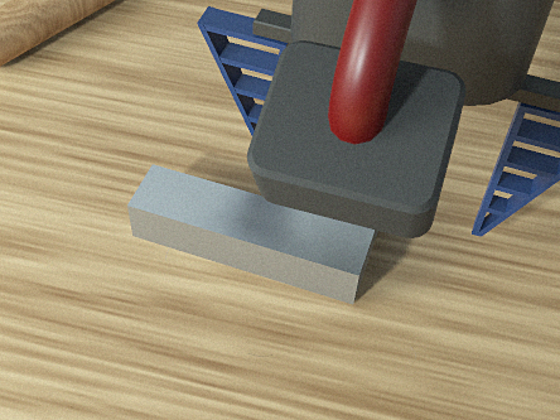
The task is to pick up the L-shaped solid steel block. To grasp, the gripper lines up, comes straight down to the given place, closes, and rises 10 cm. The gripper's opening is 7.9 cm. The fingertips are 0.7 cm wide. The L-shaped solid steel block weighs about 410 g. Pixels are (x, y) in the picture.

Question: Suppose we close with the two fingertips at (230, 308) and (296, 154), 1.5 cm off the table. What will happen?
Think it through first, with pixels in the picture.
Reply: Way in: clear.
The fingers overlap it by 0.4 cm from their tips.
Width at the pads: 2.2 cm
Once gripped, the pads press on it head-on.
Weight: about 410 g
Center of mass: (271, 228), 0.5 cm horizontally from the middle of where it's gripped
The pads can hold that.
Answer: It's held firmly, and lifts cleanly.
